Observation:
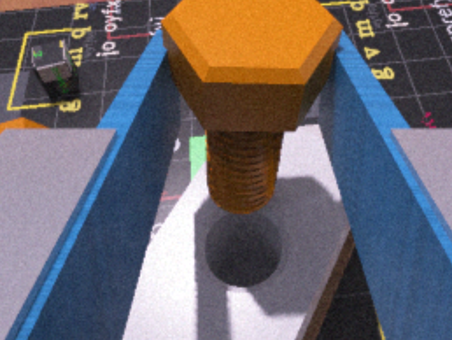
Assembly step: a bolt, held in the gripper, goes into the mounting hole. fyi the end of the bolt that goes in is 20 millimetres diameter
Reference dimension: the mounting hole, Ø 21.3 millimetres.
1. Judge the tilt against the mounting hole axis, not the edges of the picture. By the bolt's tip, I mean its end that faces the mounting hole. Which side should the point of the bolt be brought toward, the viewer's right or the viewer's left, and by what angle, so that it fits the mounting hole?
The viewer's right, 6°

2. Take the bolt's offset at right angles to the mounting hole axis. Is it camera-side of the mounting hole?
No.

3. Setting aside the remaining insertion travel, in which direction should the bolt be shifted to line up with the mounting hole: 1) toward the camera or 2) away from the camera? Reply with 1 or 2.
1

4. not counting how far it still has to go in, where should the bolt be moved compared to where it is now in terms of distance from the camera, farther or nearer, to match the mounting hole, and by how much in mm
nearer, 17 mm

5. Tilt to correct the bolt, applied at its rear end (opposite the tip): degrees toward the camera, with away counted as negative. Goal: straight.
3°
